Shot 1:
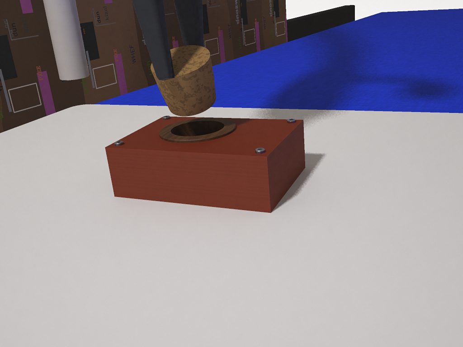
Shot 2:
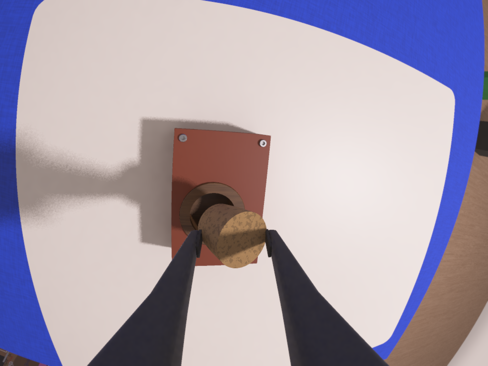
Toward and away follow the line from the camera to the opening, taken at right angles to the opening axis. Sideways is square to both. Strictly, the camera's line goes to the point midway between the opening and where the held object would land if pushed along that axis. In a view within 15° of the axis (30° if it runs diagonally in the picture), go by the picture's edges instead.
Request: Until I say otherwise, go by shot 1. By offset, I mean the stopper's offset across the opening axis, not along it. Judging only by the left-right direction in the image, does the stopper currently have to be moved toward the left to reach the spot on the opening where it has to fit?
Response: No

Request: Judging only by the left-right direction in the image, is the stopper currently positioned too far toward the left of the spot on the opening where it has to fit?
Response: Yes

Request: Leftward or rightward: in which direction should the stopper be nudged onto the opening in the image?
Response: Rightward

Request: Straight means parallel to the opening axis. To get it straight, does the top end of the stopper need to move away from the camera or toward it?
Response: Away

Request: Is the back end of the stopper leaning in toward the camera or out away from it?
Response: toward

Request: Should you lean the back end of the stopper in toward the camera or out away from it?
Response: away

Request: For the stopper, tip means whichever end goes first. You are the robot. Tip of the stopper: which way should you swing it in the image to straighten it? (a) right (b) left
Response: b

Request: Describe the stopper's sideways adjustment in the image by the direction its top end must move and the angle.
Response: Right, 8°

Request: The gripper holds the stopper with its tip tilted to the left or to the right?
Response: The tip is tilted to the right.
